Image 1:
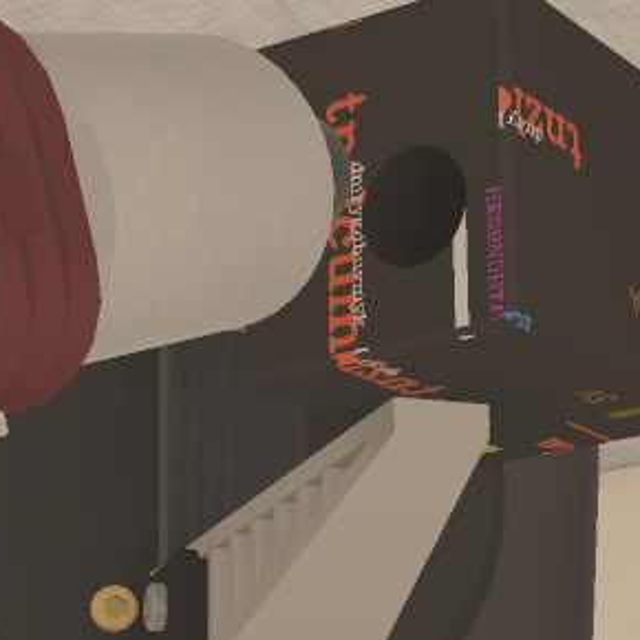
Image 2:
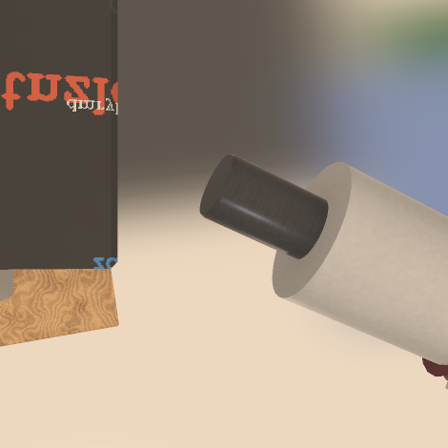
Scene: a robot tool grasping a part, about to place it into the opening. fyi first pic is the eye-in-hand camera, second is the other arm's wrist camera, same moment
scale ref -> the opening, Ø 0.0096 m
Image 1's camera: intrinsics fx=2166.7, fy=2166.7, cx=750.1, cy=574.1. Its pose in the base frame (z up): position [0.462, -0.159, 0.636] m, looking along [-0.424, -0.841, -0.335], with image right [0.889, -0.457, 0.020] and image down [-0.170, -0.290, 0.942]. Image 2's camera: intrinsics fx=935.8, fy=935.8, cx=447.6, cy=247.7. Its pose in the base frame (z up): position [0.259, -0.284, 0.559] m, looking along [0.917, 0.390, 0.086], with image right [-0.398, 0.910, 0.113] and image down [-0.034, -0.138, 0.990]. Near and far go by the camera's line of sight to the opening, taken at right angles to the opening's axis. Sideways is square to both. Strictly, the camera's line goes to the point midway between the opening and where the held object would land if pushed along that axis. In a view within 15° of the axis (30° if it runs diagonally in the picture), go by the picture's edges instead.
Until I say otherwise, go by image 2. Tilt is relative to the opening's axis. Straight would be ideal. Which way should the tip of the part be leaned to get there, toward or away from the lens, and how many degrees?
Away from the lens, 5.4°

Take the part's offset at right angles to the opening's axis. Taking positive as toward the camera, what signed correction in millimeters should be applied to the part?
-1 mm

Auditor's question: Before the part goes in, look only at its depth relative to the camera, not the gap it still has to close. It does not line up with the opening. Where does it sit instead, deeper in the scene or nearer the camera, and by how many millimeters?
Nearer the camera, 1 mm

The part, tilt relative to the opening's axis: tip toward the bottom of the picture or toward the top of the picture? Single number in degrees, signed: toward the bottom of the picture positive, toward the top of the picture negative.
-23.7
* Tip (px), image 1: (300, 172)
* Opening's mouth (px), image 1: (413, 206)
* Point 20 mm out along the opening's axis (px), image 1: (239, 115)
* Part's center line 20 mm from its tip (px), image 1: (145, 190)
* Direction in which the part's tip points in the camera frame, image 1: [0.29, -0.23, 0.93]
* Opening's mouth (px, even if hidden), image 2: (107, 171)
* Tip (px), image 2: (215, 184)
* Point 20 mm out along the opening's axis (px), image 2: (277, 176)
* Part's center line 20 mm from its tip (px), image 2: (354, 249)
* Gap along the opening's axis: 0.012 m
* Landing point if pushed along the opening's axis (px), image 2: (108, 181)
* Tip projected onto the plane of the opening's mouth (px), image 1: (402, 224)

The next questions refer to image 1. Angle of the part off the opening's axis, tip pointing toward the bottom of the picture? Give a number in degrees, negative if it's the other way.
-15.3

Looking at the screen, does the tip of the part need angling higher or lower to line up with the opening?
Lower
